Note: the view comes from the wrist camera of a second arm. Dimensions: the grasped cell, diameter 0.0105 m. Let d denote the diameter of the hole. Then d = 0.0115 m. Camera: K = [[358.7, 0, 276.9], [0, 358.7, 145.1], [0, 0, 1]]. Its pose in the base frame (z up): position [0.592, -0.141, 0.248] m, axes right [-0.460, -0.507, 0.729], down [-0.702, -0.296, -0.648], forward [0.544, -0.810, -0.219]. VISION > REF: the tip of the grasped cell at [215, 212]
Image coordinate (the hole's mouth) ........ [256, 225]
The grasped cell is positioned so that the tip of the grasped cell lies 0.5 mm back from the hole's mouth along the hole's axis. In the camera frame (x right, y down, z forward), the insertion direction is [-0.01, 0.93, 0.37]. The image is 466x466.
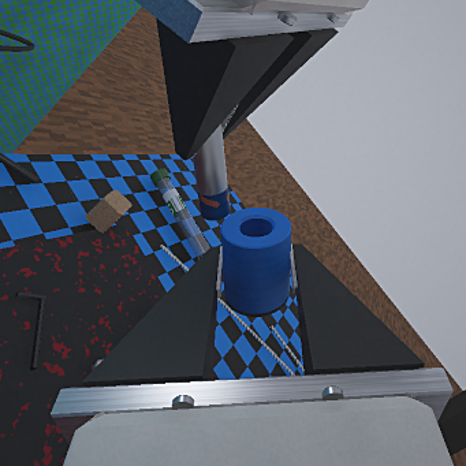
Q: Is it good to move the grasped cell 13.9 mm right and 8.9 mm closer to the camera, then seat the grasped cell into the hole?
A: Not yet. Swing the grasped cell's tail end 2.6° right and 3.9° farther from the camera, pivoting on its tip. Then make that move, and guide it straight in.

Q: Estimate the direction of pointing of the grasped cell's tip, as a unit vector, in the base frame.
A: [-0.41, -0.63, -0.66]

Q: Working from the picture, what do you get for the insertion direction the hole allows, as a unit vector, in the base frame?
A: [-0.45, -0.57, -0.69]

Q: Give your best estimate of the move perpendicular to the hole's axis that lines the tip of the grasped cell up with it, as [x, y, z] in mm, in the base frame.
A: [-12.3, -3.1, 10.5]

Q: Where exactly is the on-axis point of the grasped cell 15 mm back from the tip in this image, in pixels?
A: [211, 176]

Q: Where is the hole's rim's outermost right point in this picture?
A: [272, 224]

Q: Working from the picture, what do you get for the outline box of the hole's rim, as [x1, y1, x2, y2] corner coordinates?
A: [239, 216, 272, 235]

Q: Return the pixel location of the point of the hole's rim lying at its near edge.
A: [257, 235]

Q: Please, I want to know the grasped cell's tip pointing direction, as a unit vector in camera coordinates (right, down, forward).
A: [0.03, 0.90, 0.44]

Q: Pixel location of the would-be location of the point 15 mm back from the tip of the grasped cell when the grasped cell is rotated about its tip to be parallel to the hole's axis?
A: [213, 175]

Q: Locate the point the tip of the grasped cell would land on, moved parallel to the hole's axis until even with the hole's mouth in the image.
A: [215, 213]
